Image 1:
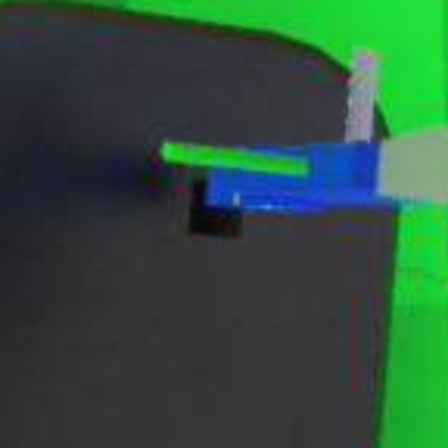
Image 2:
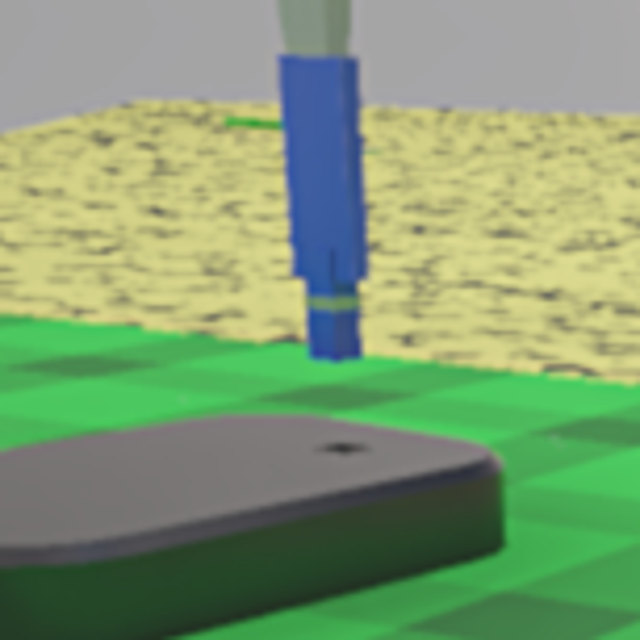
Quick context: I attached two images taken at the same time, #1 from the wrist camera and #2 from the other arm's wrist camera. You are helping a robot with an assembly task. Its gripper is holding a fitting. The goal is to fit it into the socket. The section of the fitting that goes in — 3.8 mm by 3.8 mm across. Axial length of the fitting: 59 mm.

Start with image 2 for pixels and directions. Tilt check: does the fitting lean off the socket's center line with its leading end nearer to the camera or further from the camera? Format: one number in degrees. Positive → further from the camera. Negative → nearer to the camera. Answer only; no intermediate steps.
-1
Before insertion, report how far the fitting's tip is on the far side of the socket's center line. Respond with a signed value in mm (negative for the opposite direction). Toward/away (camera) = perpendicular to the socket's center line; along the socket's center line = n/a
2.8
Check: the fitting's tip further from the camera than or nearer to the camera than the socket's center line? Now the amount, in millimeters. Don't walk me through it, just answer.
further, 2.8 mm
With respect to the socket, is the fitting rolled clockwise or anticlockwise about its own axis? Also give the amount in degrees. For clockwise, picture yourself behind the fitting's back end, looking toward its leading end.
0°
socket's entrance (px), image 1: [217, 208]
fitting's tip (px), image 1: [234, 179]
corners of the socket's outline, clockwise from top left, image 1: [193, 177], [246, 183], [241, 238], [188, 234]
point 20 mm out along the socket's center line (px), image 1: [337, 209]
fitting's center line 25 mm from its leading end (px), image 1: [399, 173]
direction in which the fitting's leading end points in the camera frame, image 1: [-0.51, -0.03, 0.86]
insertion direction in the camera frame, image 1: [-0.51, -0.03, 0.86]
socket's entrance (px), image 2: [344, 448]
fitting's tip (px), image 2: [336, 360]
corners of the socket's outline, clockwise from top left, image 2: [314, 448], [343, 442], [374, 448], [344, 453]
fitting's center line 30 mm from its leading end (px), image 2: [315, 26]
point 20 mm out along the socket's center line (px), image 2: [332, 233]
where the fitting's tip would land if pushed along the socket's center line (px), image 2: [340, 443]
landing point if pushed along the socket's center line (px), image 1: [190, 180]
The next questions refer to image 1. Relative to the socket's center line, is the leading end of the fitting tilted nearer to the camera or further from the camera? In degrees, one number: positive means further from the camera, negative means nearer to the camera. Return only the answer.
1
